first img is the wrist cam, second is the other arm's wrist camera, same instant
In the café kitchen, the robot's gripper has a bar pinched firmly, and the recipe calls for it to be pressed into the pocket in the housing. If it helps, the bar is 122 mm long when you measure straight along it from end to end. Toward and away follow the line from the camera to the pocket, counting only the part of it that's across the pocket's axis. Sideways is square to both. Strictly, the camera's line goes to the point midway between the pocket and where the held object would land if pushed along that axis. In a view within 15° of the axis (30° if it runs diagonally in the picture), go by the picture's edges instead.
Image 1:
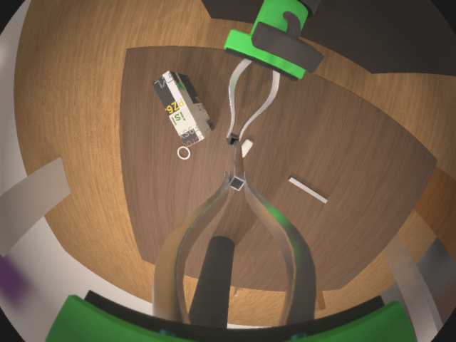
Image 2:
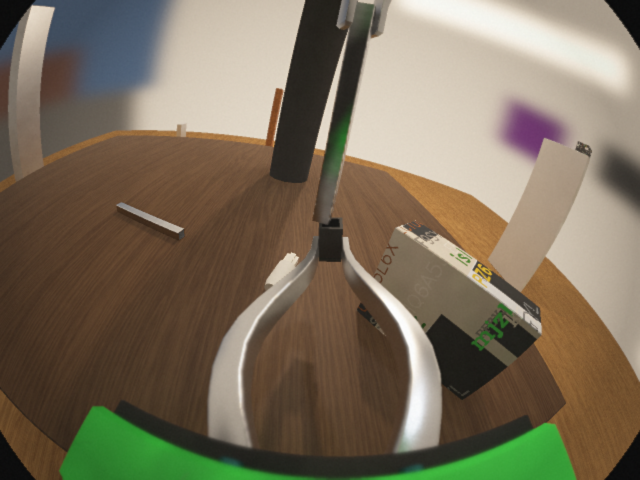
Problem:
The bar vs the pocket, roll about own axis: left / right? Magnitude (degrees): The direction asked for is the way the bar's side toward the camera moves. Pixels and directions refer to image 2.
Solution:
Can't tell exactly from this view: somewhere between 20.0 degrees left and 8.0 degrees right. I'd look again from closer, or from another side.
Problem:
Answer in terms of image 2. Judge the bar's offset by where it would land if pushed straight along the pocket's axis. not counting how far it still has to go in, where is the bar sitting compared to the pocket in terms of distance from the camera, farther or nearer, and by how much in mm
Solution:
farther, 2.5 mm
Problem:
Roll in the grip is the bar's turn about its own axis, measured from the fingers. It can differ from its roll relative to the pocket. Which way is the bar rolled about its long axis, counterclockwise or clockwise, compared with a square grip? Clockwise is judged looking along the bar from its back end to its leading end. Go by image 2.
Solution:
Clockwise
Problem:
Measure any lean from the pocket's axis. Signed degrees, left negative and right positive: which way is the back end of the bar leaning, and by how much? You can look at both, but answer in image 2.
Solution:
+10.0°
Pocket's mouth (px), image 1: [233, 141]
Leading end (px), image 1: [236, 144]
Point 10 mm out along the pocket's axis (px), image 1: [234, 143]
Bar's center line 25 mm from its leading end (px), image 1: [236, 149]
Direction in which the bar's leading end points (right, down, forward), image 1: [0.05, -0.40, 0.91]
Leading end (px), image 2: [322, 219]
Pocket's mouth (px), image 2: [331, 222]
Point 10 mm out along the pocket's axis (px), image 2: [331, 207]
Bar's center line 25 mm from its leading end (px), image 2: [330, 180]
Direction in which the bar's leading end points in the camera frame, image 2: [-0.17, 0.81, 0.56]
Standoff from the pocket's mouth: 1.1 mm
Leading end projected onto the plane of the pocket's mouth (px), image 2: [322, 220]
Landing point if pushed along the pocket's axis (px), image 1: [236, 144]
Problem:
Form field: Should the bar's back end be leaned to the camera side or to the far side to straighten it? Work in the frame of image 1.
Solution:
The back end should be leaned 7.3° to the far side.
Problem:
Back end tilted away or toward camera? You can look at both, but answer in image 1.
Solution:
toward
